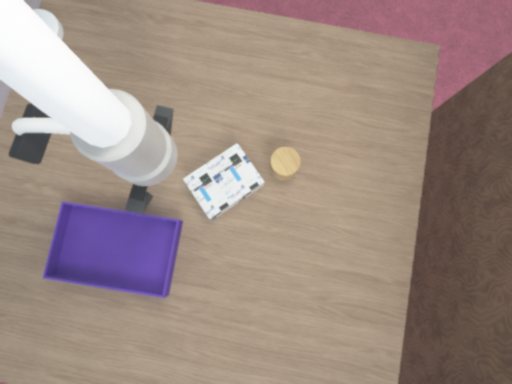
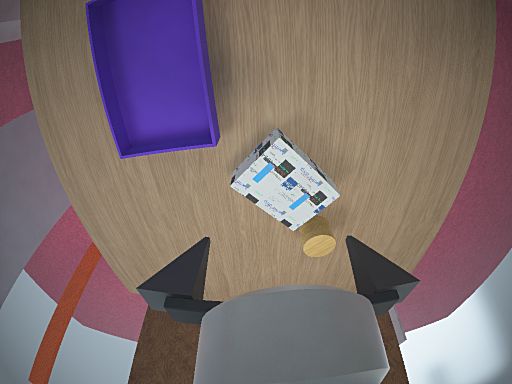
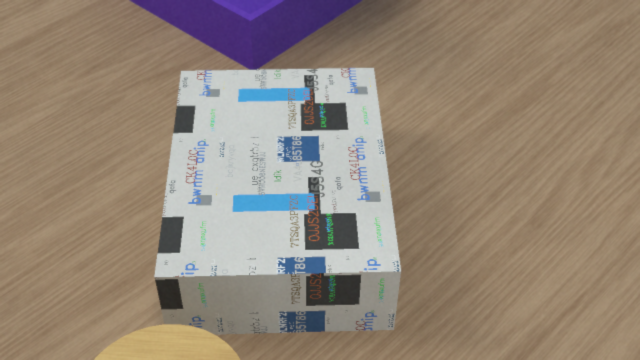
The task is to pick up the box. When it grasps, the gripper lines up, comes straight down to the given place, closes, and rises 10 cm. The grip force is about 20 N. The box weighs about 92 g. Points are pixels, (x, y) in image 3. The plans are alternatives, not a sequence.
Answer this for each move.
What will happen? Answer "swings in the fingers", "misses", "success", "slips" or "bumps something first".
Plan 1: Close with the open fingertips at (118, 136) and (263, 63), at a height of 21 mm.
slips
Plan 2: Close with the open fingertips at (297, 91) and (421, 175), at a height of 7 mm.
slips
